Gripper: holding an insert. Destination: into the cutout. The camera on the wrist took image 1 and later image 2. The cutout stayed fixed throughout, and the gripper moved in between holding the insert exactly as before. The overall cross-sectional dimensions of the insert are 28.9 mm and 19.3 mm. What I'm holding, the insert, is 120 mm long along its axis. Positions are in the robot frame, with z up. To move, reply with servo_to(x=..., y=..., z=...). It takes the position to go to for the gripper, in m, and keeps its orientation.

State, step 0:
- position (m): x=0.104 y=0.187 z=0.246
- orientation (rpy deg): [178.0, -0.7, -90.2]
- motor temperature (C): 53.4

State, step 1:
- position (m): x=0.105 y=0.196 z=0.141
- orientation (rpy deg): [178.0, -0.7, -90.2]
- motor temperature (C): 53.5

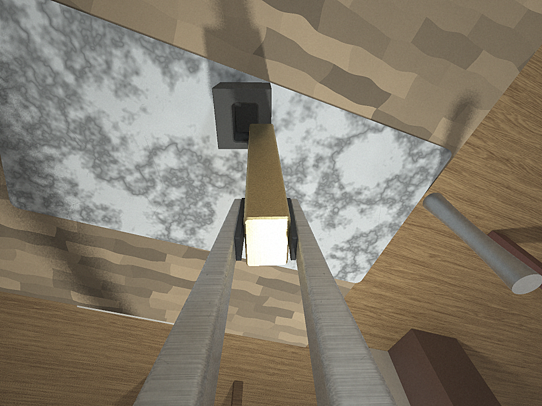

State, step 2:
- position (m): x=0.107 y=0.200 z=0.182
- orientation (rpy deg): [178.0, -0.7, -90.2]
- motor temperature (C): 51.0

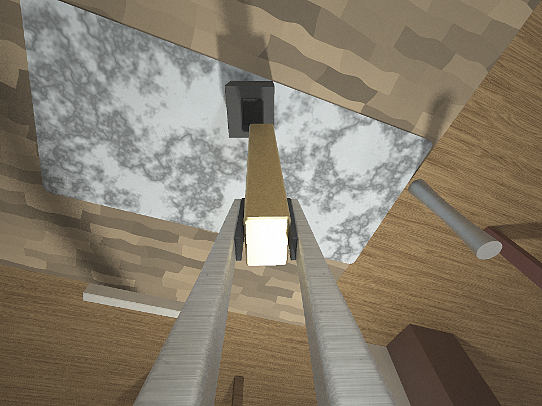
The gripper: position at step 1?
x=0.105 y=0.196 z=0.141
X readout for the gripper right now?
0.107 m
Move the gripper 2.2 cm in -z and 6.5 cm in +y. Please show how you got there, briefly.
Now at x=0.107 y=0.200 z=0.182
Move by x=0.000 y=0.065 z=-0.022
x: 0.107 + 0.000 = 0.107
y: 0.200 + 0.065 = 0.265
z: 0.182 - 0.022 = 0.160
Answer: servo_to(x=0.107, y=0.265, z=0.160)
